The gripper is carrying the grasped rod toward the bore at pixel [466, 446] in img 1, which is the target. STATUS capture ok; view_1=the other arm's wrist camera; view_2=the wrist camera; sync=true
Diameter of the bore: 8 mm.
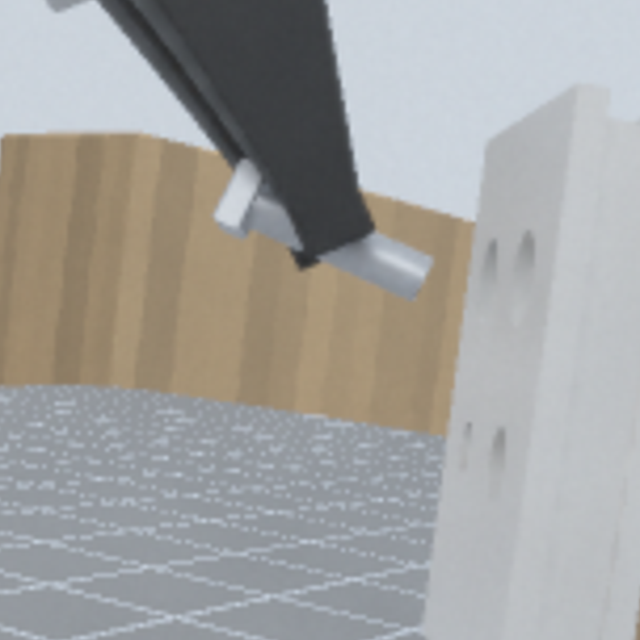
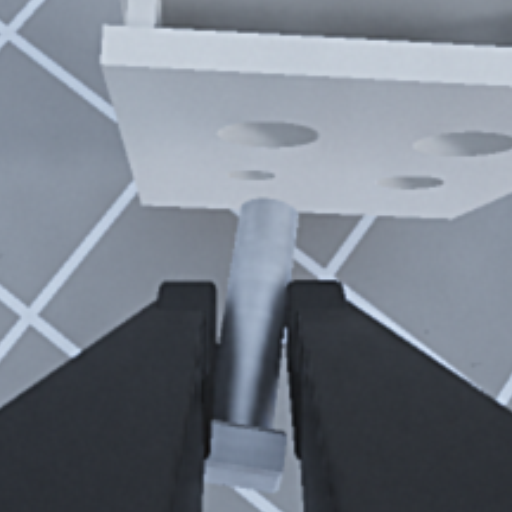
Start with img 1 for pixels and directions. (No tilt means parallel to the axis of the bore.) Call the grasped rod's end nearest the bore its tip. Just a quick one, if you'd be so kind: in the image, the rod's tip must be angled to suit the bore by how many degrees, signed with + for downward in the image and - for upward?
-18°
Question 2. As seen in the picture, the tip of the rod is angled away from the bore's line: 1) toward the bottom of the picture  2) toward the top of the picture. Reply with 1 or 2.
1
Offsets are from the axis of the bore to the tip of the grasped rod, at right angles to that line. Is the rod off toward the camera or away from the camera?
toward the camera
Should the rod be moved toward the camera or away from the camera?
away from the camera
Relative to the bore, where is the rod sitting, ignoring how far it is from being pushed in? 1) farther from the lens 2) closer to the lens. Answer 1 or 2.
2
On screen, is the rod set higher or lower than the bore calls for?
higher
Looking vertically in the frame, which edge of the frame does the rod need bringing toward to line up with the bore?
The bottom edge
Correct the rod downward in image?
Yes
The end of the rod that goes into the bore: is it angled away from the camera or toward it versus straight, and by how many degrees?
Toward the camera, 8°
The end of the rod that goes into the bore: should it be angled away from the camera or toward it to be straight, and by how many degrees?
Away from the camera, 8°
